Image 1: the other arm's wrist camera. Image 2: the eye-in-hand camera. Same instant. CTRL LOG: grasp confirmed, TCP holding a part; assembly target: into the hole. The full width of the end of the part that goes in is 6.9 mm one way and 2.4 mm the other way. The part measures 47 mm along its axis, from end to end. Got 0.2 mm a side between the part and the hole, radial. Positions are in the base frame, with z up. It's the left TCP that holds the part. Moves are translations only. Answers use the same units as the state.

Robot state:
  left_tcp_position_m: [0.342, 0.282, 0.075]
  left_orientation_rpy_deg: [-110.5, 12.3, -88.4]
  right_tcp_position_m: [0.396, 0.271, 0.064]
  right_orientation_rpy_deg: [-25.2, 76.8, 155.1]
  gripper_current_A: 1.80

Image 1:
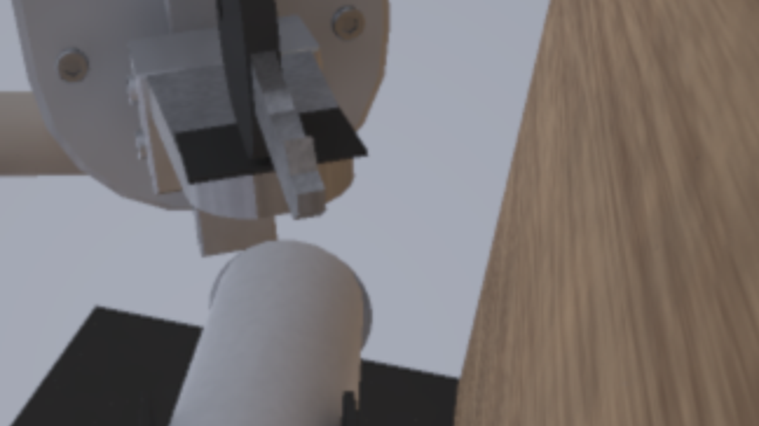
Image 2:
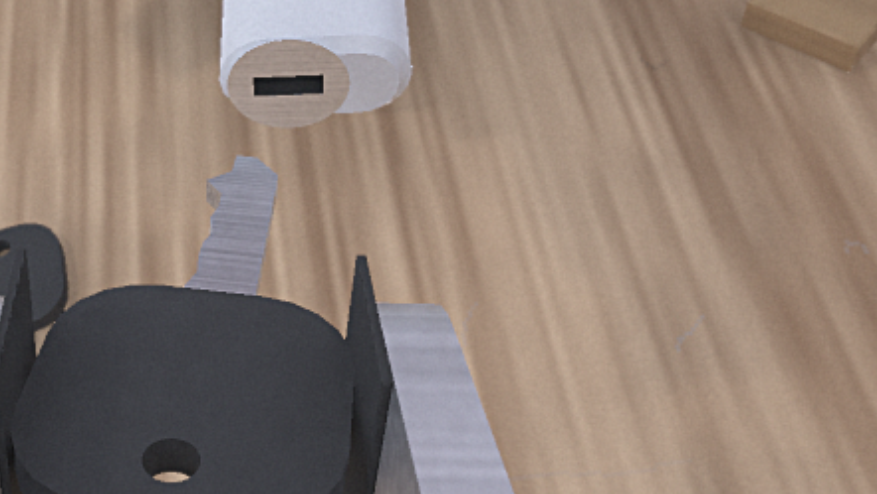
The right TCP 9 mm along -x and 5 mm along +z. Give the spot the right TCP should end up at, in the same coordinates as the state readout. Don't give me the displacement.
[0.387, 0.271, 0.069]
